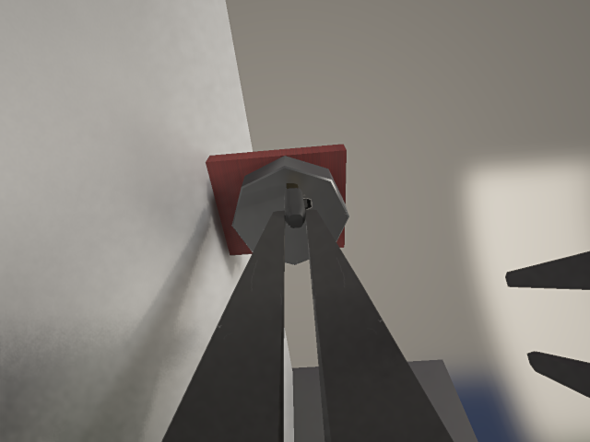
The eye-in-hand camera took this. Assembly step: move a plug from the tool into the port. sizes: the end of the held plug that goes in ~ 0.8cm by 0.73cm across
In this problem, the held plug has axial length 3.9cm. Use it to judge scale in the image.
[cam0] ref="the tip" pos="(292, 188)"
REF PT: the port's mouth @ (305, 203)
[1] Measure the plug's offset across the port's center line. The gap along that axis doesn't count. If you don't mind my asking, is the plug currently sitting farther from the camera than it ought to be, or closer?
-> closer

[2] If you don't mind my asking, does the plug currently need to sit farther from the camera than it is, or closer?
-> farther

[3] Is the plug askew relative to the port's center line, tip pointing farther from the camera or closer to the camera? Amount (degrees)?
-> 0°

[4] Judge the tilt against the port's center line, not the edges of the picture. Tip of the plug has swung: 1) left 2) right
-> 1

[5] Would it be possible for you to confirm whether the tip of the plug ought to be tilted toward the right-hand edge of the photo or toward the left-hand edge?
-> It ought to be tilted toward the right-hand edge.
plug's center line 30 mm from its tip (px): (294, 212)
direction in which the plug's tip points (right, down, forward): [-0.05, -0.54, 0.84]
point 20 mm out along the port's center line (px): (307, 220)
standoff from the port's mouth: 1.2 mm
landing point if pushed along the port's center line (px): (292, 187)
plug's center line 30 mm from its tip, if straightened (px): (292, 212)
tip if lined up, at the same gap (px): (305, 204)
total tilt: 2°
